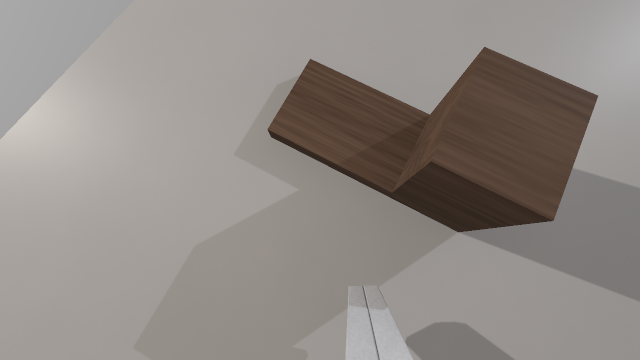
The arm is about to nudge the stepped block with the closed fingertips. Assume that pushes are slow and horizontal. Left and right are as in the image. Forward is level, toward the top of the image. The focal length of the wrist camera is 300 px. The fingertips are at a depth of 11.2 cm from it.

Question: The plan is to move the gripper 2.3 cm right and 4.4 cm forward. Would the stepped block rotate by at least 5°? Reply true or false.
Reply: false

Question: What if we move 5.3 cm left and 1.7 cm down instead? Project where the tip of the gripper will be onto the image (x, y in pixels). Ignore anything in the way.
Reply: (233, 294)

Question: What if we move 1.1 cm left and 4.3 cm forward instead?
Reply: (331, 189)

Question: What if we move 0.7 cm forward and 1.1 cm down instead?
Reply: (358, 279)
